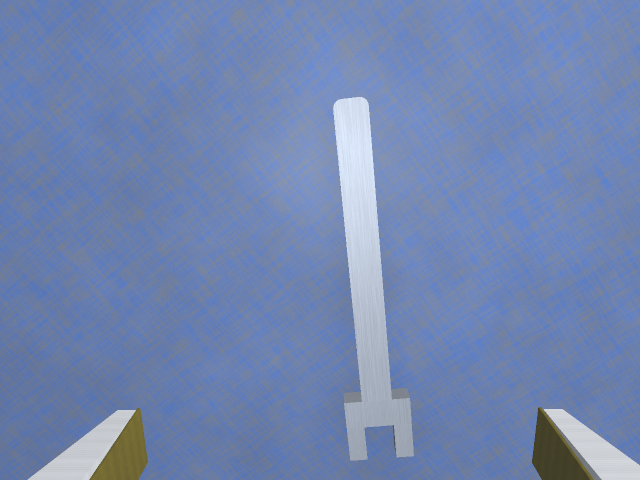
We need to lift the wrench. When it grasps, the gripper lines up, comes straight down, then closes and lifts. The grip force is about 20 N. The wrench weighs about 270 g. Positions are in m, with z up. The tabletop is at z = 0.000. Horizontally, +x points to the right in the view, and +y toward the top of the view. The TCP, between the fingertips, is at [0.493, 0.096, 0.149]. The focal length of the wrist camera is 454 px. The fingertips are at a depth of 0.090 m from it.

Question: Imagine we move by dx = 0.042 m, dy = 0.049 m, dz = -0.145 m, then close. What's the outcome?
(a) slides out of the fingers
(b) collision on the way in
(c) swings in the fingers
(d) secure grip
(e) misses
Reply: b

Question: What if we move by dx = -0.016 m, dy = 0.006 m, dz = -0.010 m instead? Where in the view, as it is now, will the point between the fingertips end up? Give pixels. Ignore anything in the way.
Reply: [261, 380]

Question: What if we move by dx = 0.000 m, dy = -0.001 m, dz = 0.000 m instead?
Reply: [336, 437]
